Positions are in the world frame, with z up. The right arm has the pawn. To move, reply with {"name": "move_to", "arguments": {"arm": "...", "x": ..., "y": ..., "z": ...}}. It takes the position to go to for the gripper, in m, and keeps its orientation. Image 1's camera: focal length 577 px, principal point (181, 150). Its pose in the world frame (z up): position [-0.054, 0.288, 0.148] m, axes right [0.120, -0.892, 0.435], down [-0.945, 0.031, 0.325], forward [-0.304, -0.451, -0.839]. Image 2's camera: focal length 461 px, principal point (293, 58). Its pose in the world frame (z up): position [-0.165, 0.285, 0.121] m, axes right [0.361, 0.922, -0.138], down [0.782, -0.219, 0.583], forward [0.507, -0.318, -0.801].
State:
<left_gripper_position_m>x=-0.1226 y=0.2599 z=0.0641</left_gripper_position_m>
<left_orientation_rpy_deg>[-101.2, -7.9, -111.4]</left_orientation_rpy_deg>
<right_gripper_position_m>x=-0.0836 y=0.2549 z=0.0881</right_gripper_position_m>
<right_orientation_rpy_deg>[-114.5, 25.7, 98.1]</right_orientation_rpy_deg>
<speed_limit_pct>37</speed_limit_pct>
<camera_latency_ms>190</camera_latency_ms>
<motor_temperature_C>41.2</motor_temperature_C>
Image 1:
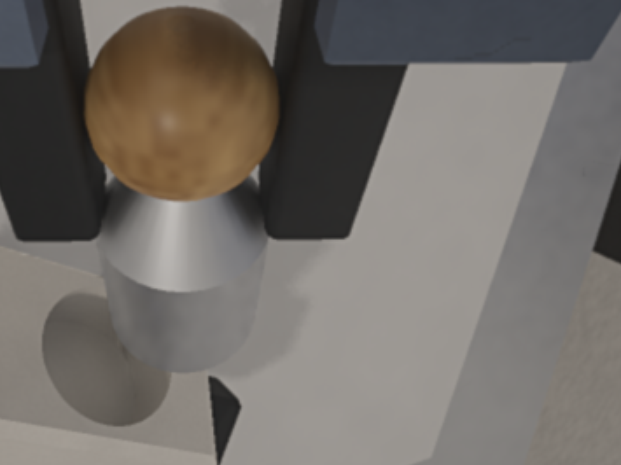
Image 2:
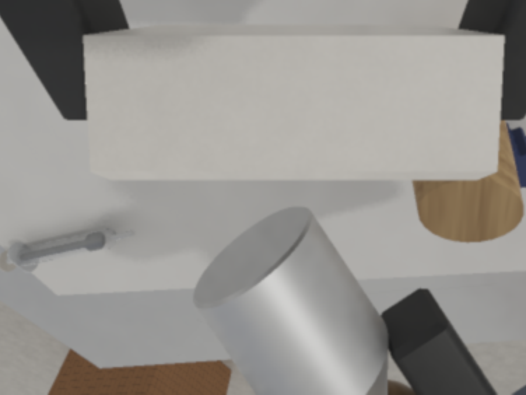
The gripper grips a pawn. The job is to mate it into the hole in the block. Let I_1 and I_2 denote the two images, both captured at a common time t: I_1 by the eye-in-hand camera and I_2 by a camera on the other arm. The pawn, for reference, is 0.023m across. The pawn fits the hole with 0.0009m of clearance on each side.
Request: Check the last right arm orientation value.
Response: [-114.5, 25.7, 98.1]

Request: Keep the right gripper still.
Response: {"name": "move_to", "arguments": {"arm": "right", "x": -0.0836, "y": 0.2549, "z": 0.0881}}
